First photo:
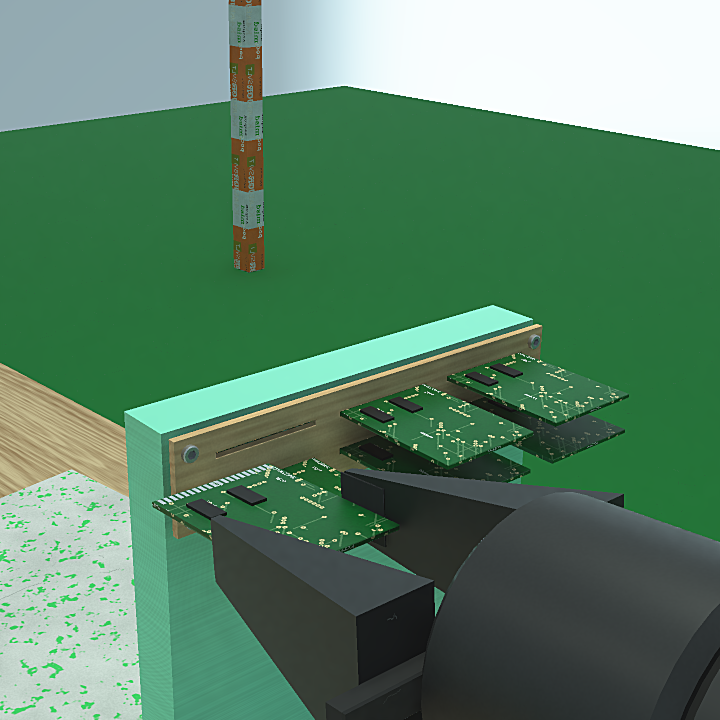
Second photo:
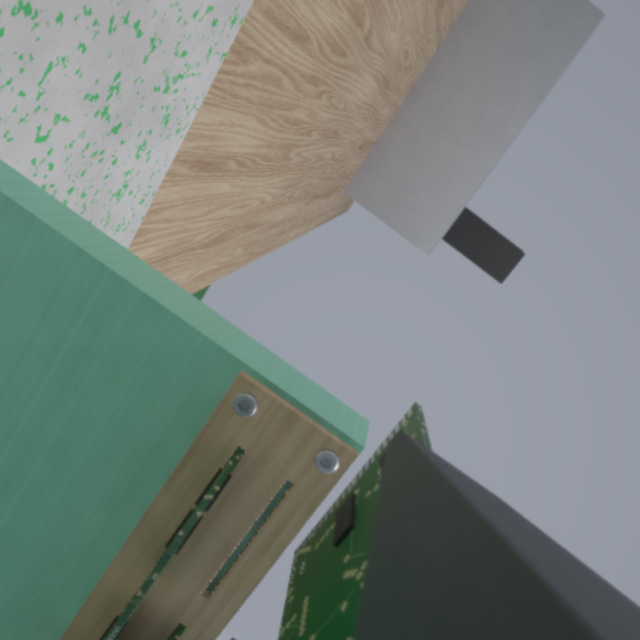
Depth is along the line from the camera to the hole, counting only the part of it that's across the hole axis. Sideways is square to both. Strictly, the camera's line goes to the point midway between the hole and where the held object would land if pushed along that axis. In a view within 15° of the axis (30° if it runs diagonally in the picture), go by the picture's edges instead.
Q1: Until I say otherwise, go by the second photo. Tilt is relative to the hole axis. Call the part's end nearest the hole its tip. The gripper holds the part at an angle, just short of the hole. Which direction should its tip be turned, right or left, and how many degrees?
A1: Right, 4 degrees

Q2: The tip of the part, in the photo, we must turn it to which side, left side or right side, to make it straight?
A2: right

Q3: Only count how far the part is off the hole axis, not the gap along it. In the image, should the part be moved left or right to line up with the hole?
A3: Left

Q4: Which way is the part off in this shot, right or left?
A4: It's off to the right.

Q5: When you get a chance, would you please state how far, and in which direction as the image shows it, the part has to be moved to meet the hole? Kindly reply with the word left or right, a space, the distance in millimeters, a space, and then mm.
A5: left 19 mm

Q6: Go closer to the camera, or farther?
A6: Farther.
